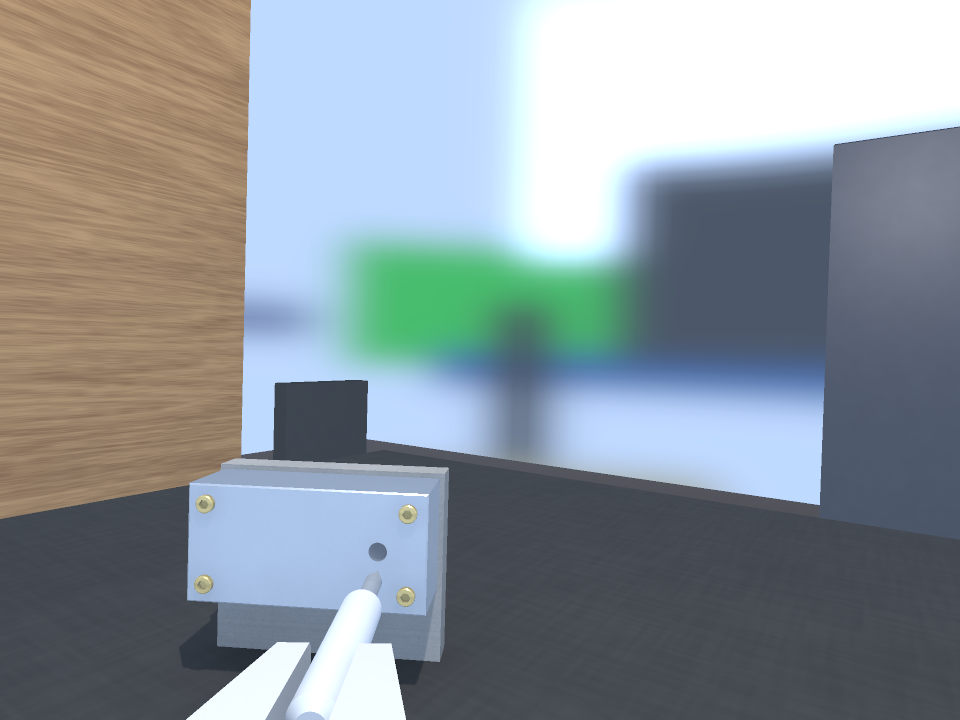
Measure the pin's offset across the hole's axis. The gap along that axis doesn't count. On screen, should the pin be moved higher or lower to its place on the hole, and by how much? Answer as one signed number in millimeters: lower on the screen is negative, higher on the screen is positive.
+5.0 mm
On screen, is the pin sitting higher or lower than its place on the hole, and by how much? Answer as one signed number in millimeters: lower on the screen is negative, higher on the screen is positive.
-5.0 mm
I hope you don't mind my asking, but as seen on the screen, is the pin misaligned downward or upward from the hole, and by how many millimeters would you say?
Downward, 5.0 mm
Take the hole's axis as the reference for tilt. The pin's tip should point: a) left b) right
b
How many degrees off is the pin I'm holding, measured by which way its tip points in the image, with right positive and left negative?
-5°
